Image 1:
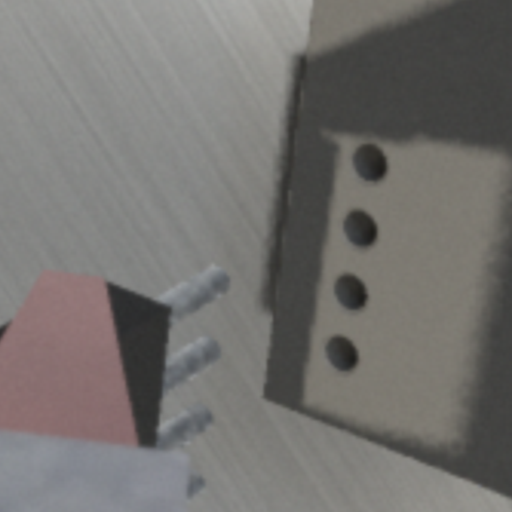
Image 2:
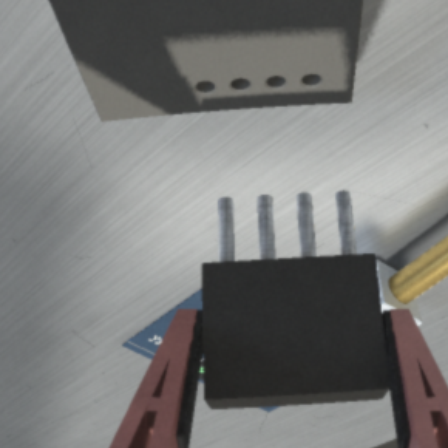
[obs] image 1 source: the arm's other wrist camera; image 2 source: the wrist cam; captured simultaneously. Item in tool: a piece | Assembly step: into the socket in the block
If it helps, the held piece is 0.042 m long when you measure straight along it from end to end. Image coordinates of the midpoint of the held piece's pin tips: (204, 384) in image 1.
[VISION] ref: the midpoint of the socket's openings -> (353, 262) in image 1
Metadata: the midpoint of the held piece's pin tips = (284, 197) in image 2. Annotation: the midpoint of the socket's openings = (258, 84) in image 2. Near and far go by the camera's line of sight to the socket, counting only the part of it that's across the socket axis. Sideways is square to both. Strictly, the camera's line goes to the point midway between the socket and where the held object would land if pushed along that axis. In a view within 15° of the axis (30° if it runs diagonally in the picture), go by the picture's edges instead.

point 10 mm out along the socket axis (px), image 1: (308, 291)
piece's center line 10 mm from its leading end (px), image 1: (150, 419)
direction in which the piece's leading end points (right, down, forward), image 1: [0.54, -0.39, 0.75]
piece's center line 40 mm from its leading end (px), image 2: (296, 390)
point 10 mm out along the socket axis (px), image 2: (260, 120)
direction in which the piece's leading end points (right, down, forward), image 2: [-0.06, -0.93, 0.36]
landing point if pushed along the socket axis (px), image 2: (276, 85)
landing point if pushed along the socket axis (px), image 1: (342, 292)
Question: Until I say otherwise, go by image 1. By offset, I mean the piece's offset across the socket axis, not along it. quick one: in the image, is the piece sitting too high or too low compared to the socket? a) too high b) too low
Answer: b
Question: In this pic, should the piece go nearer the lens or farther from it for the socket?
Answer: Nearer
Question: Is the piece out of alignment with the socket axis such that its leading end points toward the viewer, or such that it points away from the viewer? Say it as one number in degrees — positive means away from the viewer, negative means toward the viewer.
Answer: 0
